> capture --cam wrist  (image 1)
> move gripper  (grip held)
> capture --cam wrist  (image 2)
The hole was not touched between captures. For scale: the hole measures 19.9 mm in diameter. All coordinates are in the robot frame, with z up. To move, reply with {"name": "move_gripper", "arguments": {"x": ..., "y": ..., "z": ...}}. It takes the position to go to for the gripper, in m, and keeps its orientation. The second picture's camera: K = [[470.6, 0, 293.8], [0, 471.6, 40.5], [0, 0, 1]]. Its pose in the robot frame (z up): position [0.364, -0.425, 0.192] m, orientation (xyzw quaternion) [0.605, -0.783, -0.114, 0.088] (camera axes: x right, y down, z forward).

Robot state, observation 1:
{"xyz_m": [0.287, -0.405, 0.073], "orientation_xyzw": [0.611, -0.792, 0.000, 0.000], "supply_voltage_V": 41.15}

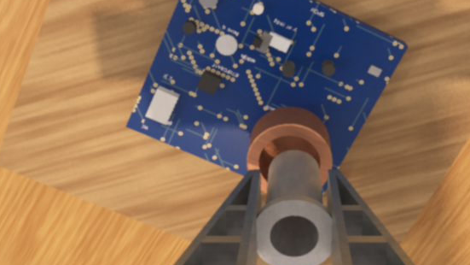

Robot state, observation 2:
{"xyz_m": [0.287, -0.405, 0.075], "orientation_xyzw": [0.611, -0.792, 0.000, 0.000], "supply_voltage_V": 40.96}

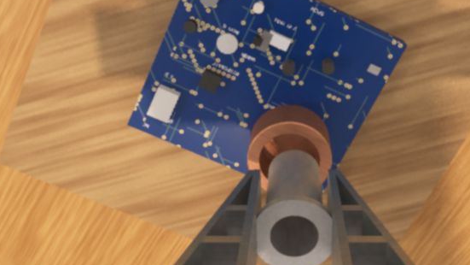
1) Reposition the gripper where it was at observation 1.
{"name": "move_gripper", "arguments": {"x": 0.287, "y": -0.405, "z": 0.073}}
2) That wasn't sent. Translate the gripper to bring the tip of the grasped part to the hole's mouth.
{"name": "move_gripper", "arguments": {"x": 0.288, "y": -0.404, "z": 0.069}}
